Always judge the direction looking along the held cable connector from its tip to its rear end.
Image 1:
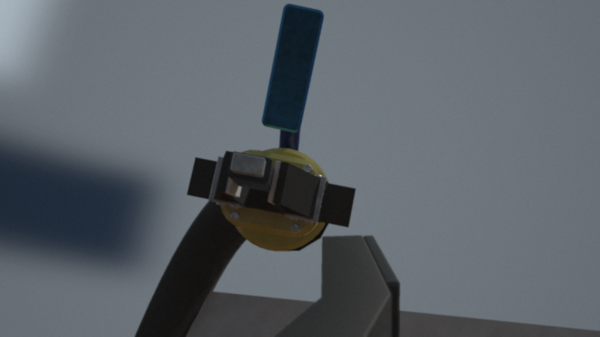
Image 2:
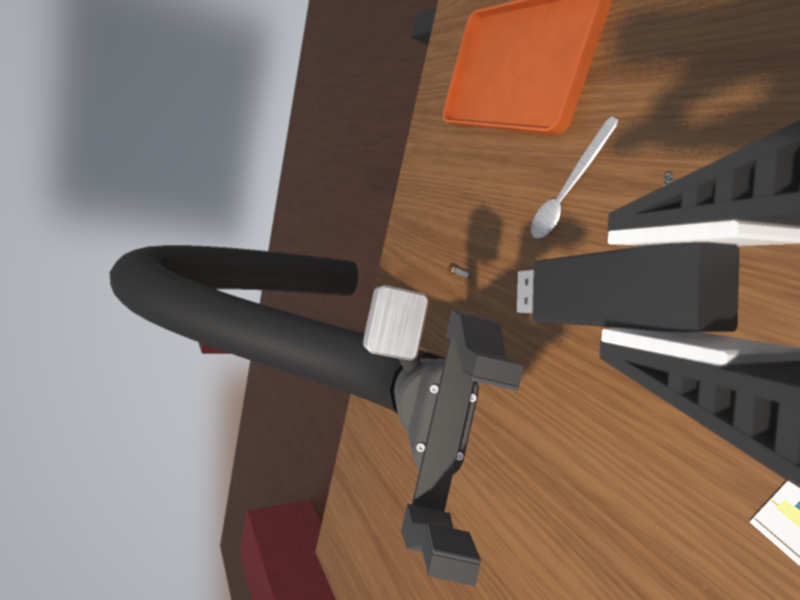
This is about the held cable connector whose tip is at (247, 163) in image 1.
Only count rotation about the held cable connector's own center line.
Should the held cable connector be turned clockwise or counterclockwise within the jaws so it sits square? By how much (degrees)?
2 degrees clockwise
